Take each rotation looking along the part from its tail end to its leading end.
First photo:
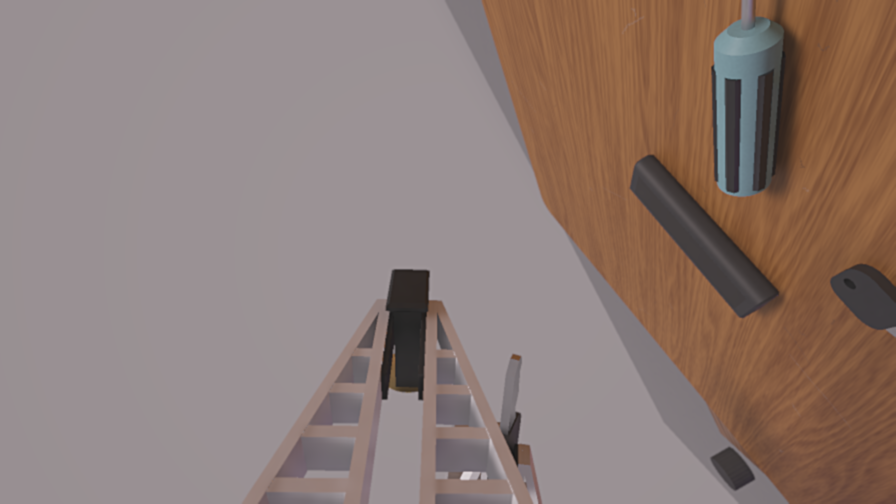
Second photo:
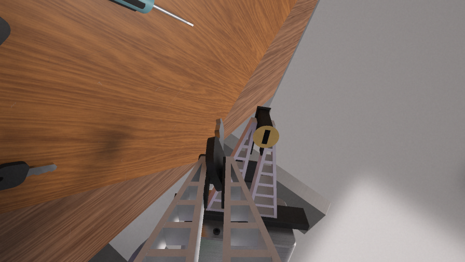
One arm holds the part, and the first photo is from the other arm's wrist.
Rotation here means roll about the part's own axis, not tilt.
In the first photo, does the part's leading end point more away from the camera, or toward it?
toward

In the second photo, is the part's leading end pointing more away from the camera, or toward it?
away

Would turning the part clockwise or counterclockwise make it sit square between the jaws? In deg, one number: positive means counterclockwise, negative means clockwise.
-15
